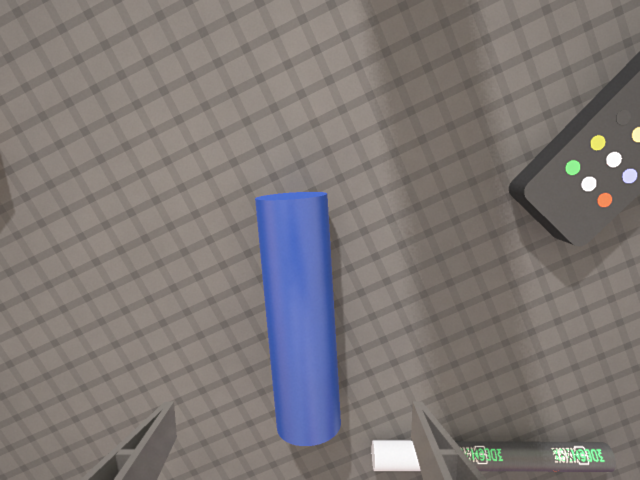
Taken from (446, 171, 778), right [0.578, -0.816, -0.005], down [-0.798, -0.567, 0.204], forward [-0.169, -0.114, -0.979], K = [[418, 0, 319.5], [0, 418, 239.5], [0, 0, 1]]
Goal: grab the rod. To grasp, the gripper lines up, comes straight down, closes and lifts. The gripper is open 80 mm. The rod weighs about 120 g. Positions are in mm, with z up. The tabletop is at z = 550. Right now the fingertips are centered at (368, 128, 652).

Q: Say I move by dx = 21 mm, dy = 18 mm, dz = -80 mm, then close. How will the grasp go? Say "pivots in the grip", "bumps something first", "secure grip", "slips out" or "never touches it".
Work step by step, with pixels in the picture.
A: Open fingertips: (220, 274) and (376, 274)
Their height above the table: 23 mm
Way in: clear.
The fingers overlap it by 14 mm from their tips.
Width at the pads: 35 mm
Once gripped, the pads press on it about 15° from head-on.
Weight: about 120 g
Center of mass: (300, 316), 25 mm horizontally from the middle of where it's gripped
The pads can hold that.
Answer: secure grip

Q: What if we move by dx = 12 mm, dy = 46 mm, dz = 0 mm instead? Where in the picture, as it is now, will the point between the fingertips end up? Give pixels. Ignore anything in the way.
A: (197, 316)

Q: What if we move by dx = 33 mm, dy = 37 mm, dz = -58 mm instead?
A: (275, 242)
